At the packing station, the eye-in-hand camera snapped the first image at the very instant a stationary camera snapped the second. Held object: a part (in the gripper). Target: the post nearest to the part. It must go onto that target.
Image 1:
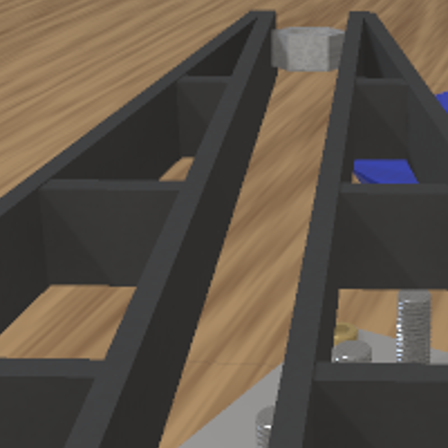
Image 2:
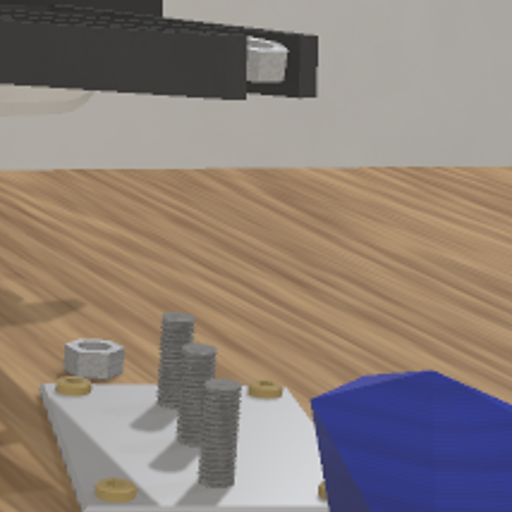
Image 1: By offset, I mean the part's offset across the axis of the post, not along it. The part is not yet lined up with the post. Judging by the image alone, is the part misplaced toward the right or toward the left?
Toward the left
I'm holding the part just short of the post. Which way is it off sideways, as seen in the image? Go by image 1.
Left.
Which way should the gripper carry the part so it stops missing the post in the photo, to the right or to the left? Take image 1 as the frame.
It should carry it to the right.
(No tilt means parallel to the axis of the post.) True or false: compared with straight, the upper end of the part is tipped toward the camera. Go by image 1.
False
